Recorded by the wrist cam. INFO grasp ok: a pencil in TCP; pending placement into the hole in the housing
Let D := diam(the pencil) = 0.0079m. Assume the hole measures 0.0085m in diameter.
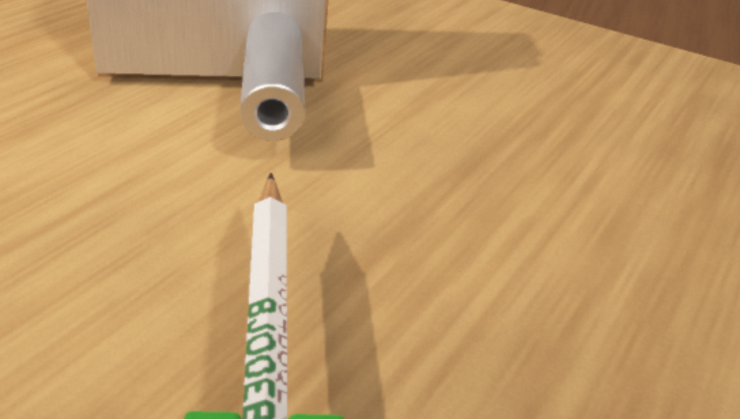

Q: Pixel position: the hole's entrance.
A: [272, 114]
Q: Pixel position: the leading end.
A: [271, 174]
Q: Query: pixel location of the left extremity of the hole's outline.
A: [256, 113]
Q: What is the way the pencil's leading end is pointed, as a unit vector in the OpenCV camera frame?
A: [0.02, -0.55, 0.84]
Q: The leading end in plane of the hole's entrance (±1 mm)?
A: no
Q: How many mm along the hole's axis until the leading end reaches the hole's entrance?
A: 26.9 mm
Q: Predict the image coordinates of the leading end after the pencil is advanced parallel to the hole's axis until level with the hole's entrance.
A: [272, 114]
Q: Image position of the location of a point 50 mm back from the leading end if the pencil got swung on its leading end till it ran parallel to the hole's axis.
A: [266, 344]
